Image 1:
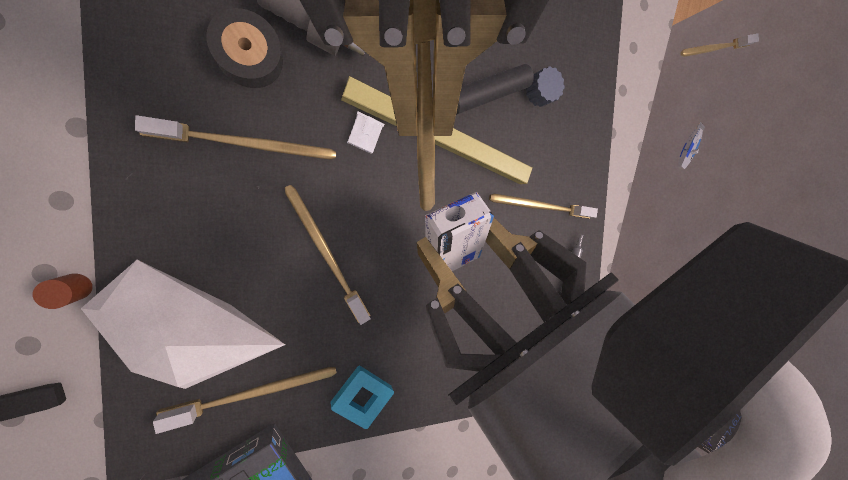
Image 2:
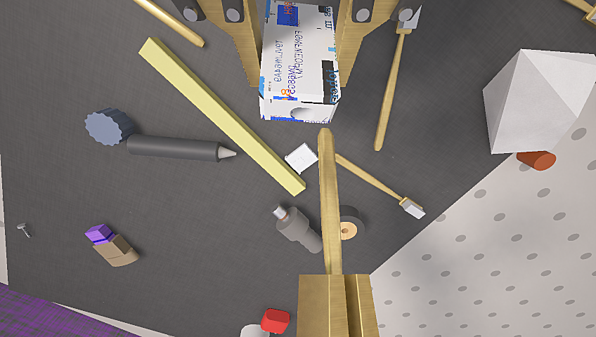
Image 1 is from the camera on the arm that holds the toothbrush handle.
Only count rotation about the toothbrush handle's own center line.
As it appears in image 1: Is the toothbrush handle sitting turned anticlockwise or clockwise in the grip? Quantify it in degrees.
20° anticlockwise
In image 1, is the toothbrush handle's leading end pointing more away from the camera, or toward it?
away
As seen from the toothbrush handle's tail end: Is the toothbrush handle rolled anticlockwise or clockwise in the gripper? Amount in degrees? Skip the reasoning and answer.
20° anticlockwise
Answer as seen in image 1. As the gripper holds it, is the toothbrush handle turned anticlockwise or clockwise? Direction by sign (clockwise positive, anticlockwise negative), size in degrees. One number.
-20
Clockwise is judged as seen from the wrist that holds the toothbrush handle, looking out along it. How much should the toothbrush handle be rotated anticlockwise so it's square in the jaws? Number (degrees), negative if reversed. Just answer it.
-20
